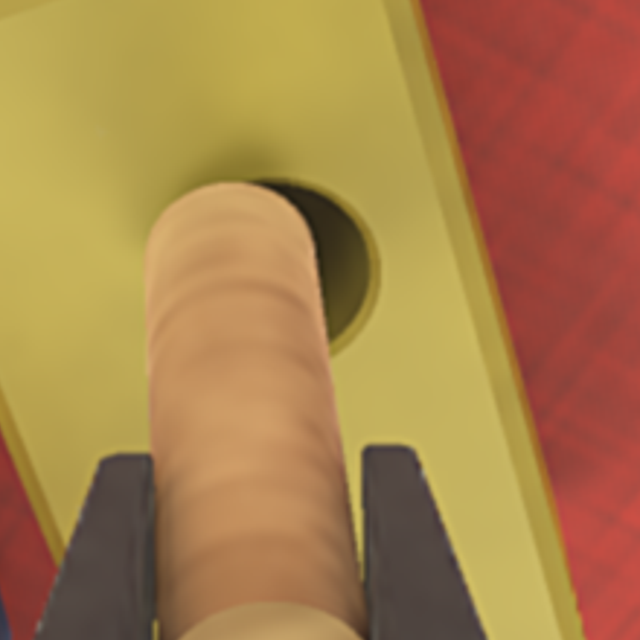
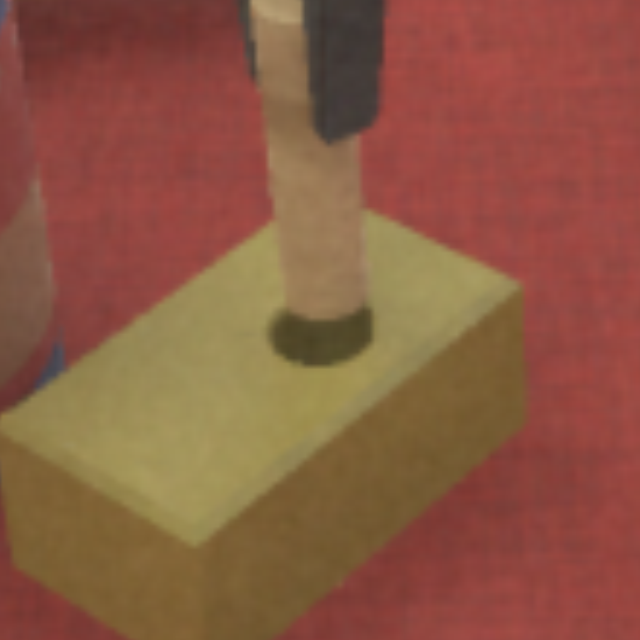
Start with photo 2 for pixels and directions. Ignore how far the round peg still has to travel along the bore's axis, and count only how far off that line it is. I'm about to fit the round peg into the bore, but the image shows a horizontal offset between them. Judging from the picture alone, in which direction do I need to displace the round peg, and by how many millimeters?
Left, 1 mm.
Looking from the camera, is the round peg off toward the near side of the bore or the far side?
Far side
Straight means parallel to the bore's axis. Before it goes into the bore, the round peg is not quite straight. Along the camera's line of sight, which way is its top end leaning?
Toward the camera
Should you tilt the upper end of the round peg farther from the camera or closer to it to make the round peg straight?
farther
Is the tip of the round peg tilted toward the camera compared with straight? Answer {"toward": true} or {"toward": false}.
{"toward": false}
